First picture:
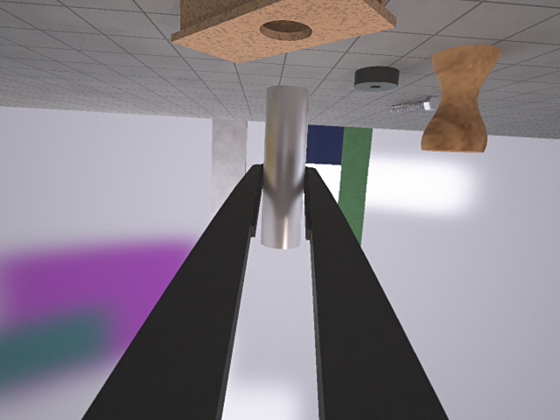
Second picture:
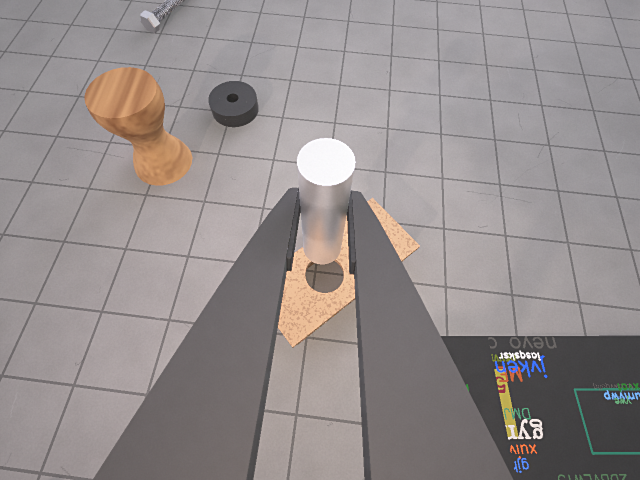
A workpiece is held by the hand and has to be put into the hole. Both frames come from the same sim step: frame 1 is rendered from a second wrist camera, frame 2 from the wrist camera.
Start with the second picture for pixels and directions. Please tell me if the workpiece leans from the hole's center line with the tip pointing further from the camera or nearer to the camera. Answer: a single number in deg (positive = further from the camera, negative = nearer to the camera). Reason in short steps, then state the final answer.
Tip at (322, 246)
50 mm back along its center line: (325, 182)
If it were straight, that would be at (325, 182)
The difference has a component of 0.0 px nearer to the camera
At about 2.67 px/mm, that's 0.0 / 2.67 = 0.0 mm
Its rear end leans asin(0.0 / 50) = 0° that way
Answer: 0
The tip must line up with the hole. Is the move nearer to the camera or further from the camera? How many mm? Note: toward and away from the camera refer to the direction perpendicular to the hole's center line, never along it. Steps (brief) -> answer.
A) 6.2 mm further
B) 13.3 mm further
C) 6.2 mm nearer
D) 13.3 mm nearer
The second picture: tip at (322, 246), hole at (324, 274)
The first picture: tip at (288, 90), hole at (285, 31)
Let g be the gap along the axis, d the offset away from the second picture's camera, and s the offset to the right in the second picture
s ≈ -2.0 mm
In the second picture it looks 11.9 mm out along the axis: 0.33 g + 0.94 d + 0.02 s = 11.9
In the first picture it looks 19.5 mm out along the axis: 0.94 g + 0.33 d = 19.5
Solving: g = 18.6 mm, d = 6.2 mm
Answer: C
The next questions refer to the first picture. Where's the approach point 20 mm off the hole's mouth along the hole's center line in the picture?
(282, 90)
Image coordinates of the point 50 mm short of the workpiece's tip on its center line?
(281, 217)
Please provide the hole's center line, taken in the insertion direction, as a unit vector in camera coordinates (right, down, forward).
[0.05, -0.98, -0.18]
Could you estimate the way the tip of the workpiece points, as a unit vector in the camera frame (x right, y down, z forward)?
[0.05, -0.98, -0.18]
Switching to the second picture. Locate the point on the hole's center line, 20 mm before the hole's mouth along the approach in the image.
(326, 258)
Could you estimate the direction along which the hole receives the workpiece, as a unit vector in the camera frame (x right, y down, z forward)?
[-0.02, 0.42, 0.91]
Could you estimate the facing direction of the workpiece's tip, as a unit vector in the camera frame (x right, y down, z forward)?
[-0.01, 0.42, 0.91]
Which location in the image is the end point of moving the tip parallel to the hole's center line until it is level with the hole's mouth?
(321, 262)
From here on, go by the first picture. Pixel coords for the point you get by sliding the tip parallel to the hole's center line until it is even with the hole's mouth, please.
(290, 37)
